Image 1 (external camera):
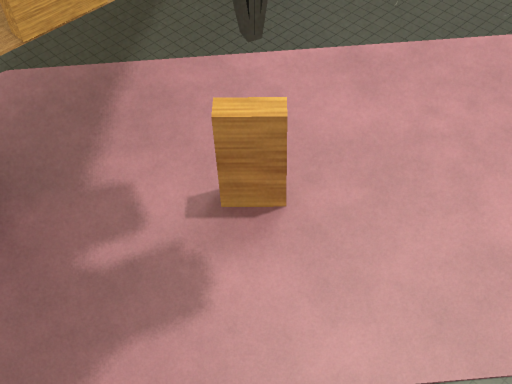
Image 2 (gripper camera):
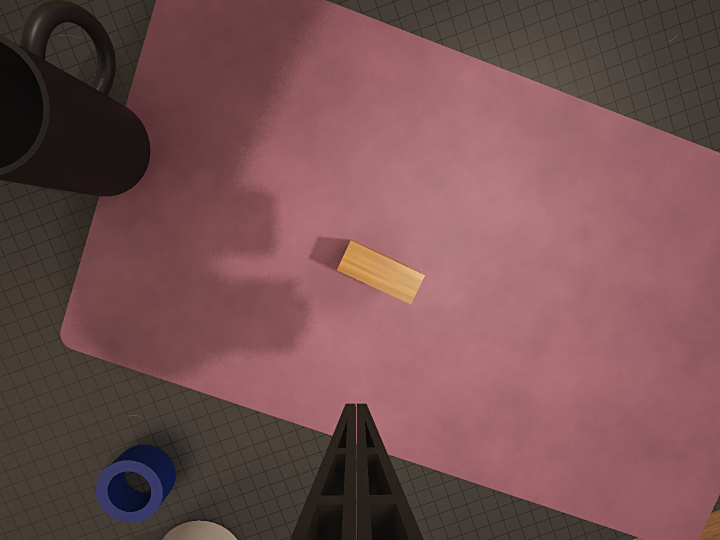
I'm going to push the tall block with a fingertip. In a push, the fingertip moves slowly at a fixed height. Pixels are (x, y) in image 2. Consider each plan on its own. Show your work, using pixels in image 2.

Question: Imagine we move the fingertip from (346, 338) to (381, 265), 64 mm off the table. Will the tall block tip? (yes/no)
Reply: Center of mass: (376, 266)
The push is 64 mm up, and the edge of the base is 9 mm past the center of mass.
Tipping takes table friction over about 0.1, and most tables have more.
Answer: yes

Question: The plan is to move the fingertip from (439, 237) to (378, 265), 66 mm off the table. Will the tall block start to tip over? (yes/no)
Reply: Center of mass: (376, 266)
The push is 66 mm up, and the edge of the base is 10 mm past the center of mass.
Tipping takes table friction over about 0.2, and most tables have more.
Answer: yes
